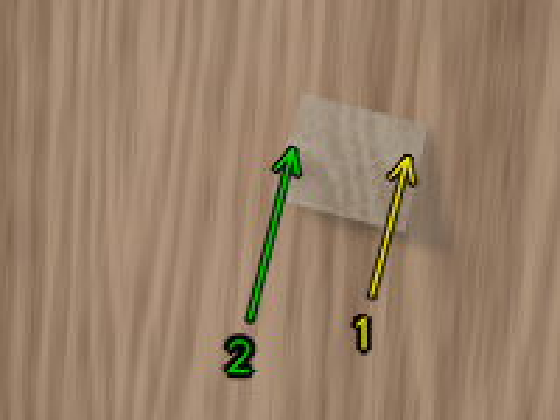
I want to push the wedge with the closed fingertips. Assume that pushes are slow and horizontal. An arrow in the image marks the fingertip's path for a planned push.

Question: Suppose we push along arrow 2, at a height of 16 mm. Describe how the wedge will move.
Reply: It slides, and turns clockwise by about 35° (seen from above).
